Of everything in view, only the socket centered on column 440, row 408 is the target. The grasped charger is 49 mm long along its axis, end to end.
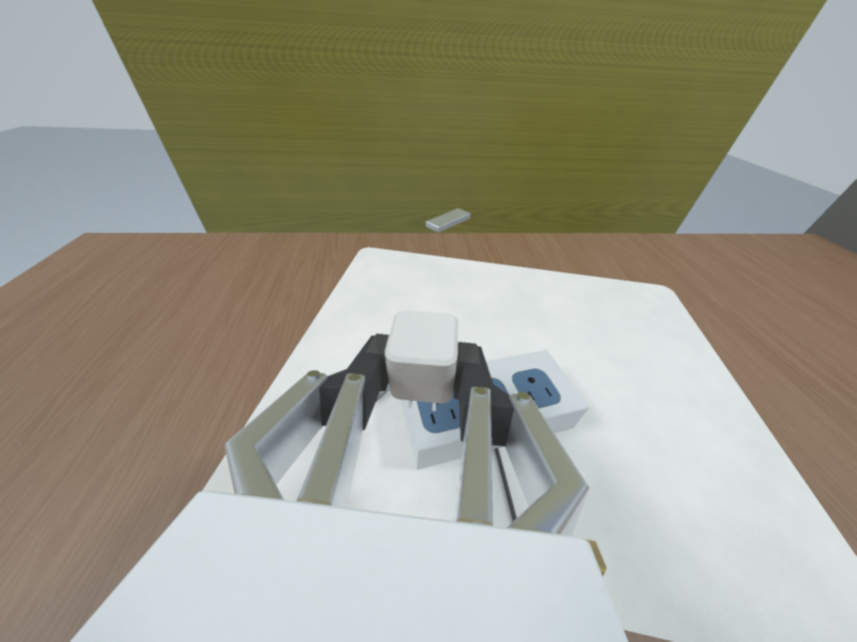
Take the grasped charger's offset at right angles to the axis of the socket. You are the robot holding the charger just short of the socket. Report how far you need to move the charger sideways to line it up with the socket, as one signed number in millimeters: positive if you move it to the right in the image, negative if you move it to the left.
+11 mm
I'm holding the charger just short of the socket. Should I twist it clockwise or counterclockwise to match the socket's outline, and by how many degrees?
Counterclockwise, 21 degrees.
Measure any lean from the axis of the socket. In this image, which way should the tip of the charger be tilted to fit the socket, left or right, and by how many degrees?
Left, 2 degrees
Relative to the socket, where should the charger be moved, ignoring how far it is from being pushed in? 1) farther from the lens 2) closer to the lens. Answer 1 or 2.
1
